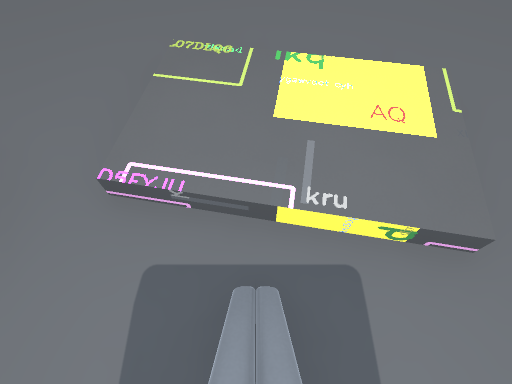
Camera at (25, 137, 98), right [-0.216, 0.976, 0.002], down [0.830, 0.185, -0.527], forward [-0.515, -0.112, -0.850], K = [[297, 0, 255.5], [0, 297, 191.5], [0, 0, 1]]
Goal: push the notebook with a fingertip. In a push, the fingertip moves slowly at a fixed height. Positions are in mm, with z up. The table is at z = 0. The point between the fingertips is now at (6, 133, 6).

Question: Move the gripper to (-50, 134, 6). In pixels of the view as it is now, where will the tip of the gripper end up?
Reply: (288, 156)

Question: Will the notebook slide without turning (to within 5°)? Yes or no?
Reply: Yes

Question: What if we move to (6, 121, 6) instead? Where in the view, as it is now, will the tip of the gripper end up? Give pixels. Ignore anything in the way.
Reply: (218, 289)
